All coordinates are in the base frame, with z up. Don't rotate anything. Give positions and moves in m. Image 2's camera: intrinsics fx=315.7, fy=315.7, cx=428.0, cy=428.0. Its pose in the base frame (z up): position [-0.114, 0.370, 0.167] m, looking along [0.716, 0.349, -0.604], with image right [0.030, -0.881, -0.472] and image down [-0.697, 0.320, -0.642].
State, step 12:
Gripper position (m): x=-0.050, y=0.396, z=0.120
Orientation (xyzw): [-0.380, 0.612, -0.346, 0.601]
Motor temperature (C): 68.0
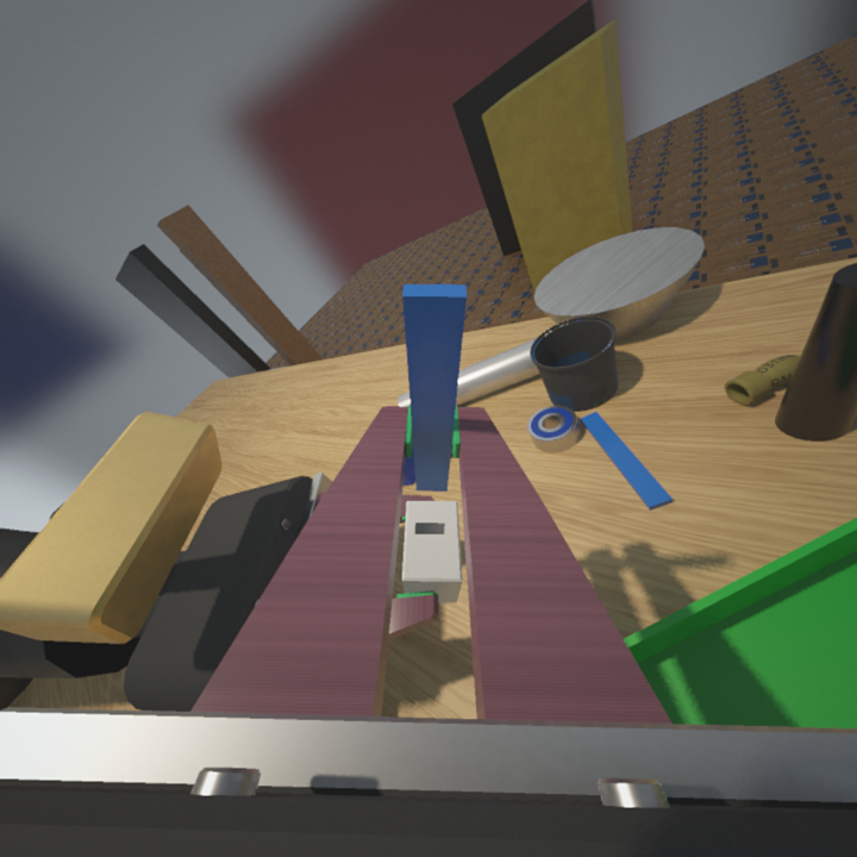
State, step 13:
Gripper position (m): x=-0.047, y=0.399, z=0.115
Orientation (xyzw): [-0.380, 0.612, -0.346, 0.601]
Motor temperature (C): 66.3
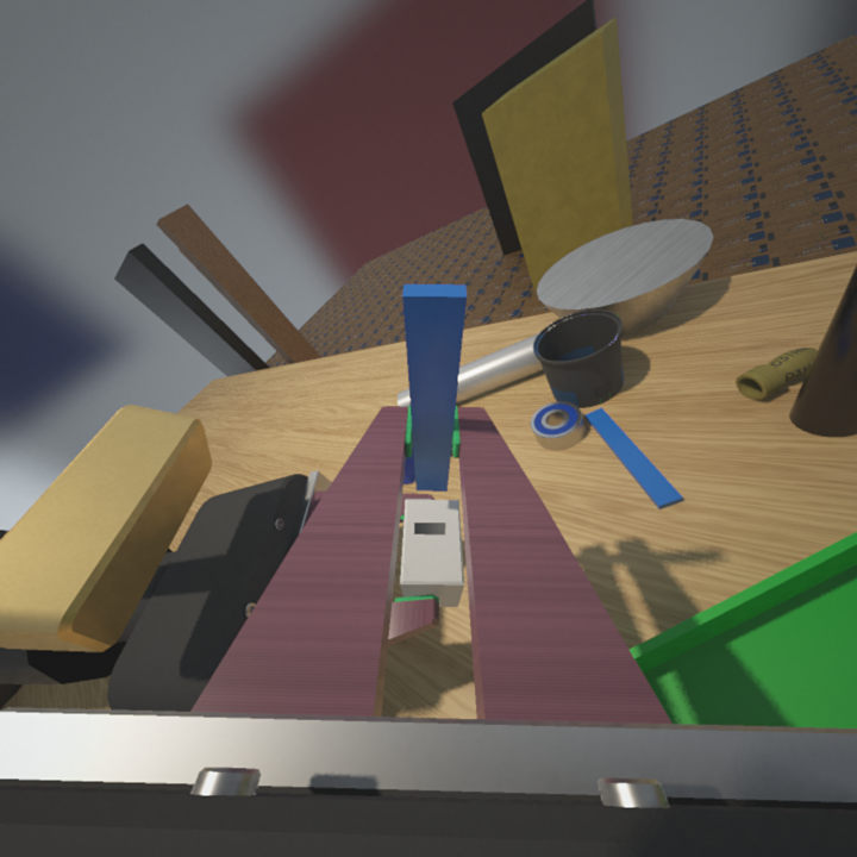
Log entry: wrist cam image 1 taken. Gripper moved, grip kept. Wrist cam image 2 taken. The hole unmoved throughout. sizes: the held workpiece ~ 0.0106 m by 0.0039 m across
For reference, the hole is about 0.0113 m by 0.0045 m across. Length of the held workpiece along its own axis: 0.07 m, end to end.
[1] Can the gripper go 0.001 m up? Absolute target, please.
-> x=-0.047, y=0.399, z=0.116
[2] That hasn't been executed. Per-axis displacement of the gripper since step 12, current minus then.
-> x=0.003, y=0.003, z=-0.005
